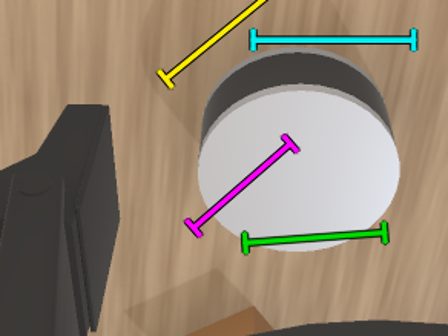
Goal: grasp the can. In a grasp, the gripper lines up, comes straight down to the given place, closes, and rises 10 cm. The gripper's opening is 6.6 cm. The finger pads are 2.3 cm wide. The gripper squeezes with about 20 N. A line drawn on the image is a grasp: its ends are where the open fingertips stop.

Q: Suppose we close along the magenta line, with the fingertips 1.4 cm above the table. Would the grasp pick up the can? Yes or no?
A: No
